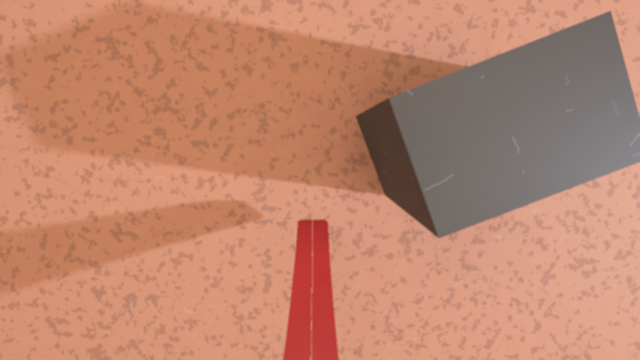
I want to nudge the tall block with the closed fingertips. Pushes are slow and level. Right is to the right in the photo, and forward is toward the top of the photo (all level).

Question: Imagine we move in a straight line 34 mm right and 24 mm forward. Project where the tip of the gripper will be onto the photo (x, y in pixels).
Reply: [404, 161]

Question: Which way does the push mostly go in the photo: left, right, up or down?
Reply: right

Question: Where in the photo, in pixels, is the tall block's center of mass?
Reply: [462, 131]

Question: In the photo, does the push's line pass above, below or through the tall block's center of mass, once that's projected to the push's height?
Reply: Through it

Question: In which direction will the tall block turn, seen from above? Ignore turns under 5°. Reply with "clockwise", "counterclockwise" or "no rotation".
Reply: no rotation

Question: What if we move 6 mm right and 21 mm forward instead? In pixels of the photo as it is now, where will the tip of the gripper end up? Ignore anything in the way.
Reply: [329, 168]

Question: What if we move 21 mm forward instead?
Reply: [312, 169]

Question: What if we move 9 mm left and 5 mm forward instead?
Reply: [287, 212]
